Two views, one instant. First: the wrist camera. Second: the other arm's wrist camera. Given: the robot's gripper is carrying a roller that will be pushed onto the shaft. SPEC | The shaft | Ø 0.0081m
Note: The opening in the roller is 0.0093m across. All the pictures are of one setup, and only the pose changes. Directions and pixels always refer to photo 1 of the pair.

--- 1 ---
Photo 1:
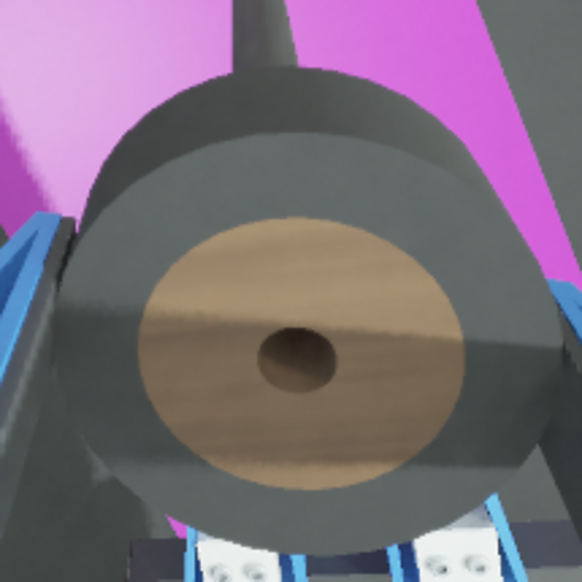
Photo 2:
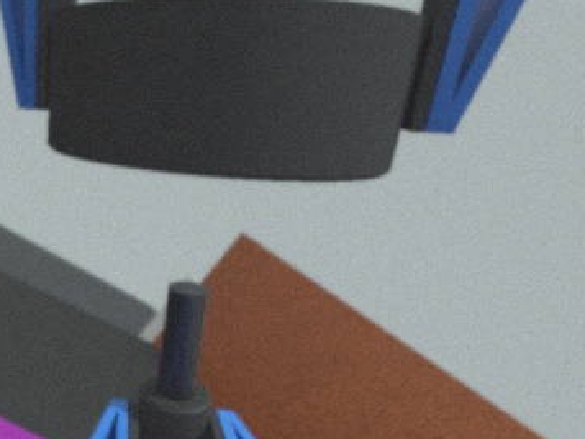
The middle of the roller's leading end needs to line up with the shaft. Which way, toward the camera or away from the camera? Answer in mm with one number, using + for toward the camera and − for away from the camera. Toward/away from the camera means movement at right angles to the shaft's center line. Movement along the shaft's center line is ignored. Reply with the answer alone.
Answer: 0
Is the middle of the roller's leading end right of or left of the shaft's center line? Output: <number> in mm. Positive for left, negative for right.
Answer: 0
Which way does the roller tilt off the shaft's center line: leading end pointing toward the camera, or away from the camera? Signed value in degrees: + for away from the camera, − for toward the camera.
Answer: 0.0
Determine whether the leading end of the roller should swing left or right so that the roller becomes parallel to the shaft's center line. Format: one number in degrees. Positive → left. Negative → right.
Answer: -0.3
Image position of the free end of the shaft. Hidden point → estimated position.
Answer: (276, 175)

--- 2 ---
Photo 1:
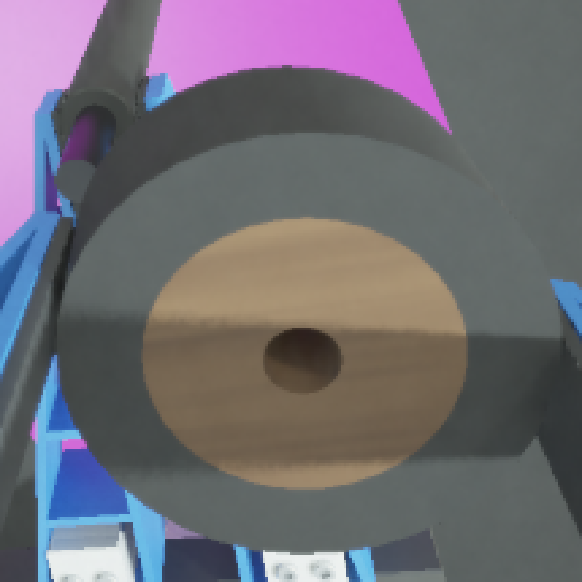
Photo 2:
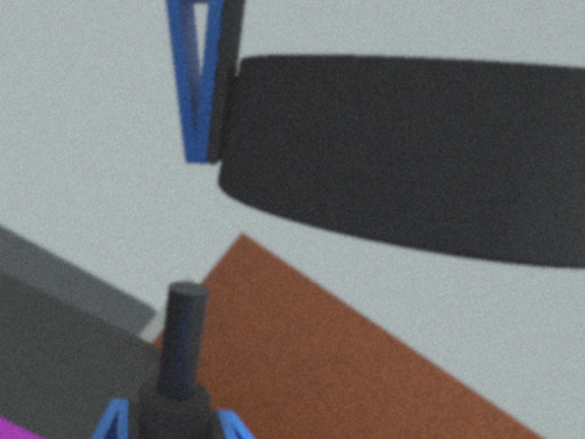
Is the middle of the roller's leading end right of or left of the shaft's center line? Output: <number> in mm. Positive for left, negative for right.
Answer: -32
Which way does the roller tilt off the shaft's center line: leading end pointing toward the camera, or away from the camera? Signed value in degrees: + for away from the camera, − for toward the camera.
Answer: 0.2
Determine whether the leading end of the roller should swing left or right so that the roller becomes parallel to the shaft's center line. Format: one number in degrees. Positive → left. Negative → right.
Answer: -2.7
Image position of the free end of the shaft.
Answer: (78, 181)

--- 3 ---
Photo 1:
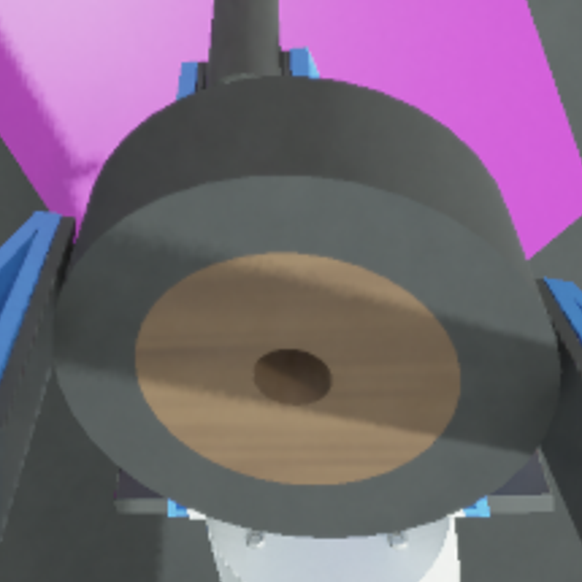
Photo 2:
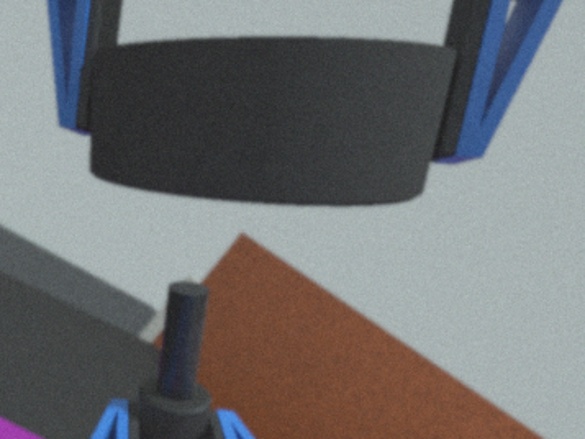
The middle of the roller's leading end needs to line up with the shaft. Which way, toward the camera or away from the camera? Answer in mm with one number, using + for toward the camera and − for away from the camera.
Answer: -5
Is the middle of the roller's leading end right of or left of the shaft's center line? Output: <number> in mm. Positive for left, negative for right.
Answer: -7
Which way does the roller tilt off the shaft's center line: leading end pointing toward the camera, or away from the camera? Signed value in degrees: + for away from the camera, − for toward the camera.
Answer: 1.1
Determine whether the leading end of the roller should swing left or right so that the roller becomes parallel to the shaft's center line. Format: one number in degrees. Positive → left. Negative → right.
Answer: 1.2
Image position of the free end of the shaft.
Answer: (241, 187)

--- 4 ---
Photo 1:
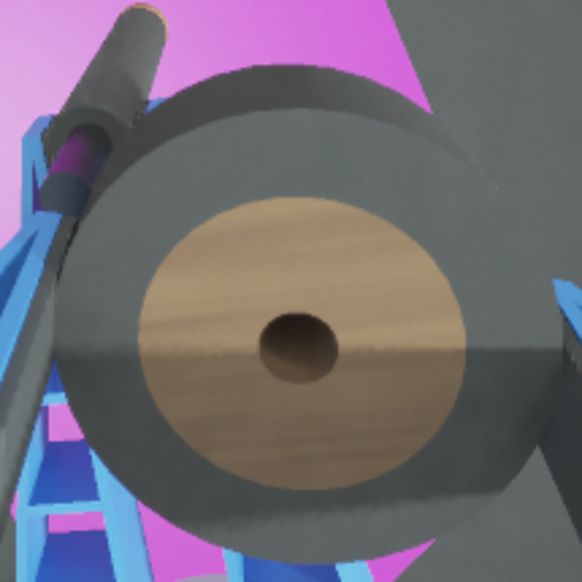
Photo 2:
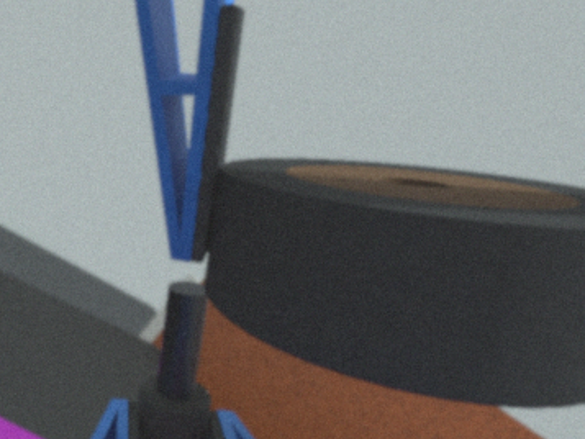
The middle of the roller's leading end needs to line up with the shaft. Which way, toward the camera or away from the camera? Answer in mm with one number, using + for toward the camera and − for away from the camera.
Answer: 3
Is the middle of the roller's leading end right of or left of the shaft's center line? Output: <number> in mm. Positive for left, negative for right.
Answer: -33
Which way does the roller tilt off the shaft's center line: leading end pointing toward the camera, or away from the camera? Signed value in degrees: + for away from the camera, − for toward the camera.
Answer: 0.0
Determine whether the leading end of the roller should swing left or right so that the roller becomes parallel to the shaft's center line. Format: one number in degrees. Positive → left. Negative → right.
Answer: 0.0
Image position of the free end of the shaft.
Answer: (65, 197)

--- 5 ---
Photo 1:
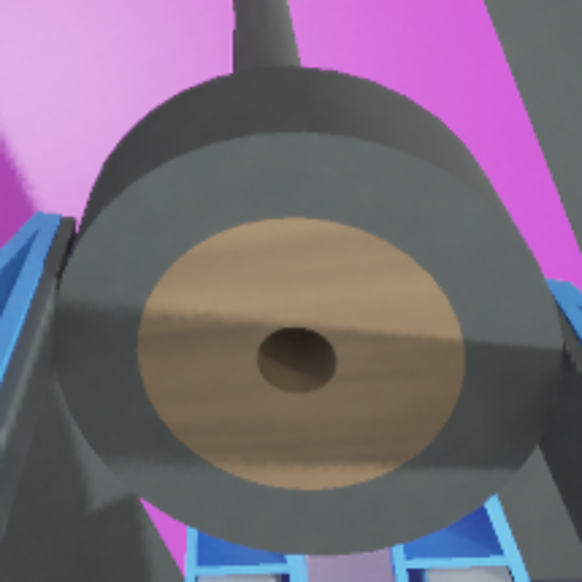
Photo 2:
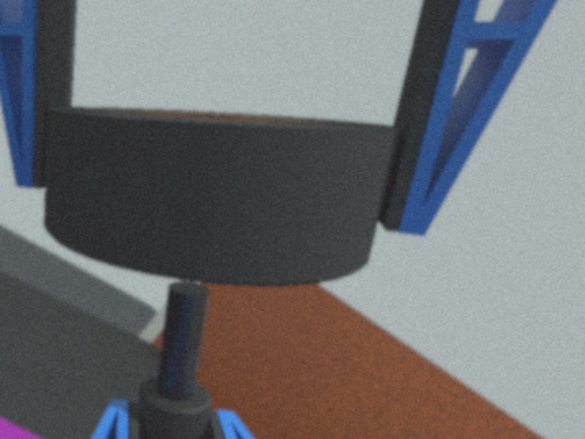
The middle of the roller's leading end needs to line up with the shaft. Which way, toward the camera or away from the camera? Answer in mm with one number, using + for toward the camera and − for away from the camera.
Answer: 0
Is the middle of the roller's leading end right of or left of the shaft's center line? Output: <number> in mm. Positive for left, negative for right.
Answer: 0
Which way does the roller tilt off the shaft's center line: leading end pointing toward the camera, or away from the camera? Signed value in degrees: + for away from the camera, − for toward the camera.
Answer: 0.0
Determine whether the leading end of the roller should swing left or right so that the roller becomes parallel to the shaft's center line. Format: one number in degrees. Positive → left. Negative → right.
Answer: 0.0
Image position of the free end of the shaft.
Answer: (282, 218)
